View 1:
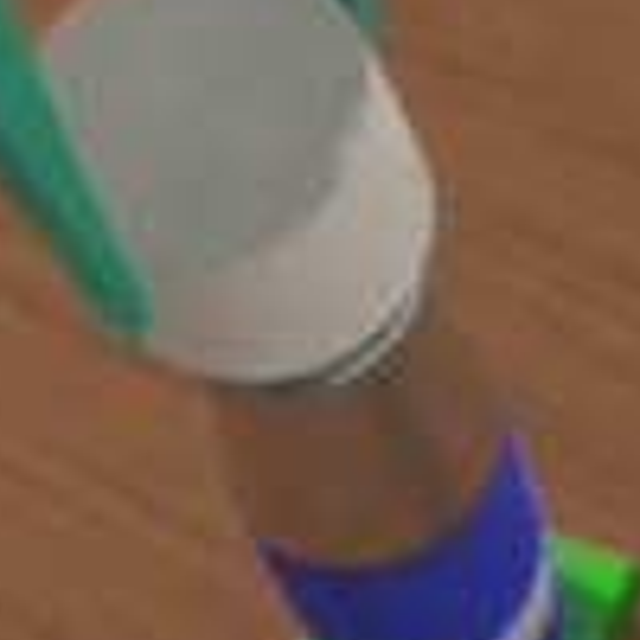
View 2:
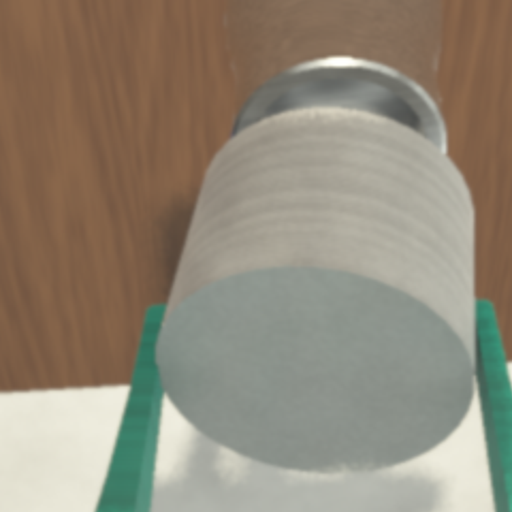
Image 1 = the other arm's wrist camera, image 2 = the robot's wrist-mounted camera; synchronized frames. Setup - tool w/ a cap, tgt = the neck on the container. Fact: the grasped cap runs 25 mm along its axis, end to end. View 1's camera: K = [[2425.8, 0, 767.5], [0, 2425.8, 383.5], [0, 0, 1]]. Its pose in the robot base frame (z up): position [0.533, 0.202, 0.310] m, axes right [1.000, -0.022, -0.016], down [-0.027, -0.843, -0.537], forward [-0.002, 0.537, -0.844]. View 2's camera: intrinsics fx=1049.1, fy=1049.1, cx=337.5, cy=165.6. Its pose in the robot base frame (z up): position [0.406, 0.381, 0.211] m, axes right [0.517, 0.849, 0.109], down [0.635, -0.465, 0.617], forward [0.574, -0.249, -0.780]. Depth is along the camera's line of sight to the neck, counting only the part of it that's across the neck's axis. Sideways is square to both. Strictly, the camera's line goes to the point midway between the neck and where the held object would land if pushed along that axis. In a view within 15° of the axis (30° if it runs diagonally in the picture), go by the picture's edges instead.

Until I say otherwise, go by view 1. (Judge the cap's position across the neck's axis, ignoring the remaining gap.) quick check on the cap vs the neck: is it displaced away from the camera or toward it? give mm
toward the camera, 1.3 mm

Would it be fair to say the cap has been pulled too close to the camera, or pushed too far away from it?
pulled

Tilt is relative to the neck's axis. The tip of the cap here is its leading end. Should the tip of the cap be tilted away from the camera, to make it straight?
No

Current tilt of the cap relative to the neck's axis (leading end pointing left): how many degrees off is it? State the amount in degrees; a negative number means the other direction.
-5

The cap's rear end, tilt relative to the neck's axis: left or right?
Left
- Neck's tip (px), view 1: [287, 273]
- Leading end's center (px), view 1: [269, 227]
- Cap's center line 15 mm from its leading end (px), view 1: [224, 158]
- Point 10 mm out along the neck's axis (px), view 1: [265, 223]
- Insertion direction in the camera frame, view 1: [0.05, 0.47, 0.88]
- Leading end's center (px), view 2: [336, 215]
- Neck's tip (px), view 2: [338, 151]
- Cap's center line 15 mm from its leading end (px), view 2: [323, 306]
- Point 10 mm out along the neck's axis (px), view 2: [340, 202]
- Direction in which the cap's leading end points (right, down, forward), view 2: [0.09, -0.64, 0.77]
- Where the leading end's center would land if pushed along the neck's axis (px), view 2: [334, 159]
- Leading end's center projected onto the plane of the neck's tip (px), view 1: [294, 282]

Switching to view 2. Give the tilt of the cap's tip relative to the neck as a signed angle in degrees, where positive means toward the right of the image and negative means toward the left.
+7°
